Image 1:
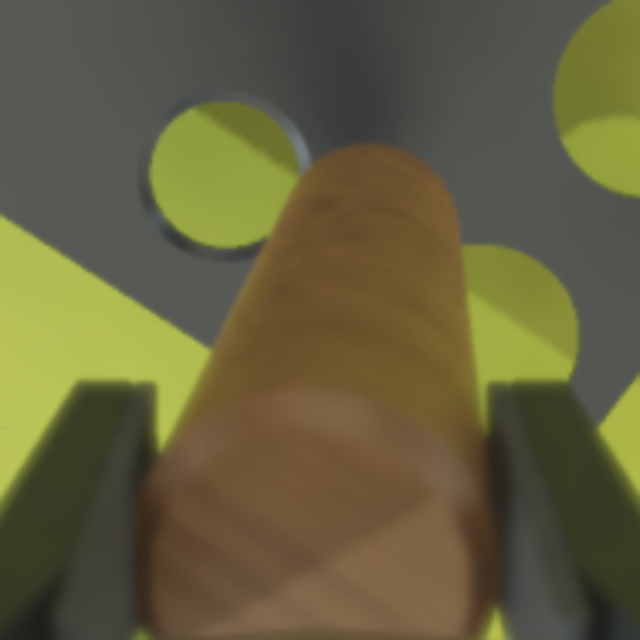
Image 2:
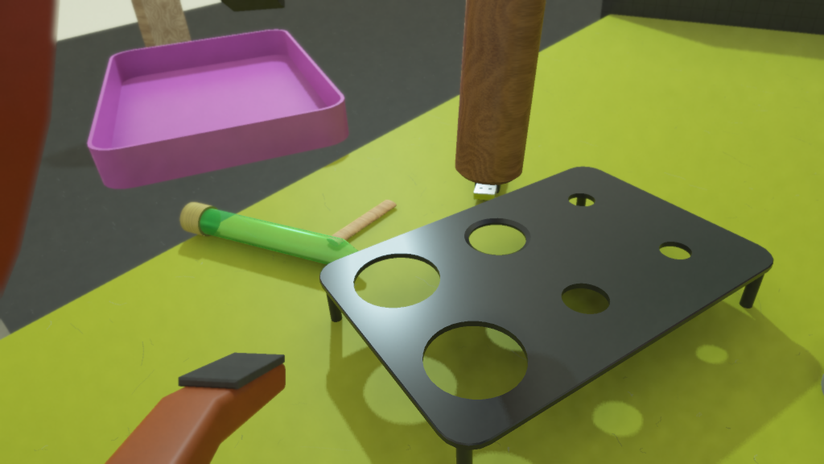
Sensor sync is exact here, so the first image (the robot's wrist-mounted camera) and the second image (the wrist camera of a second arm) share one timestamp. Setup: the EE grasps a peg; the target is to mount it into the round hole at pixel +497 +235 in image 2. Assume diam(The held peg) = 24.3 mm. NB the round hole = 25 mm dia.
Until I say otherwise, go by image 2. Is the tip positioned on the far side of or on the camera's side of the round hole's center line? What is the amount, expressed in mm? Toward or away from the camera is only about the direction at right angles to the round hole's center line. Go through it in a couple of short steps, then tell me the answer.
Image 2: tip at (487, 172), round hole at (497, 235)
Image 1: tip at (370, 229), round hole at (224, 177)
Let g be the gap along the axis, d the offset away from image 2's camera, and s the offset to the right in image 2
s ≈ -4.4 mm
In image 2 it looks 22.9 mm out along the axis: 0.83 g + 0.56 d + 0.01 s = 22.9
In image 1 it looks 21.3 mm across the axis (right is positive): -0.84 d - 0.54 s = 21.3
Solving: g = 42.8 mm, d = -22.5 mm
=> 22.5 mm to the camera's side
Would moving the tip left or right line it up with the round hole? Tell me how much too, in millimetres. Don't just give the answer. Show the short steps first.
Tip at (487, 172), round hole at (497, 235)
Gap along the axis ≈ 42.9 mm
Pushed straight in, it lands at (485, 266)
Its miss has a component of 10.5 px left
Scale that way ≈ 2.39 px/mm
Offset = 10.5 / 2.39 = 4.4 mm
=> 4.4 mm right
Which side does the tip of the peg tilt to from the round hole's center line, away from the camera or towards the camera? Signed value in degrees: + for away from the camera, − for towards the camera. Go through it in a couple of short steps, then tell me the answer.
If it were straight, the peg would be seen about 62° from end-on
It's seen about 65° from end-on
Its back end leans 65 - 62 = 3° away from the camera, so its tip points towards the camera
=> -3
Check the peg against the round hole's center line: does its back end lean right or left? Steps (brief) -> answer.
Tip at (487, 172)
50 mm back along its center line: (502, 28)
If it were straight, that would be at (490, 30)
The difference has a component of 11.7 px right
At about 3.21 px/mm, that's 11.7 / 3.21 = 3.6 mm
Its back end leans asin(3.6 / 50) = 4° that way, so its tip points left
=> Right
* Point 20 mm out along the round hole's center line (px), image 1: (216, 205)
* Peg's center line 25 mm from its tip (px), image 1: (363, 267)
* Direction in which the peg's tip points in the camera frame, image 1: [0.06, -0.17, 0.98]
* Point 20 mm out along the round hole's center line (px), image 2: (498, 196)
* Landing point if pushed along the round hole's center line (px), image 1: (362, 165)
